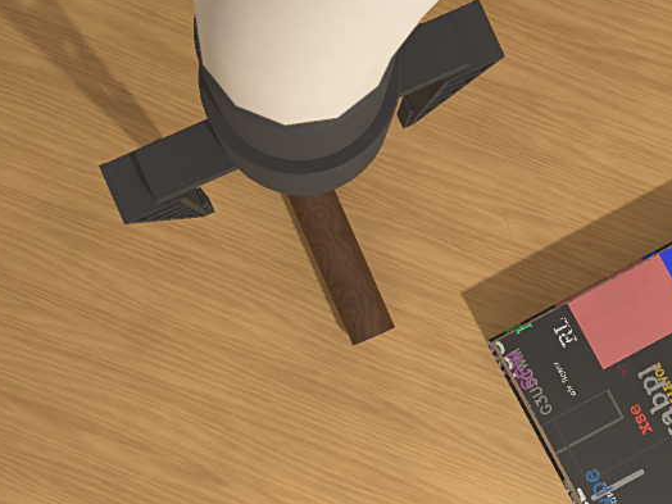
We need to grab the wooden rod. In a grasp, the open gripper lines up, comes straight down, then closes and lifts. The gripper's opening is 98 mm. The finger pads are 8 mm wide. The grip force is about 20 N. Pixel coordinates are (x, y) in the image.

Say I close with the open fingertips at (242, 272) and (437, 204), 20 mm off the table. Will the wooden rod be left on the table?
Yes.
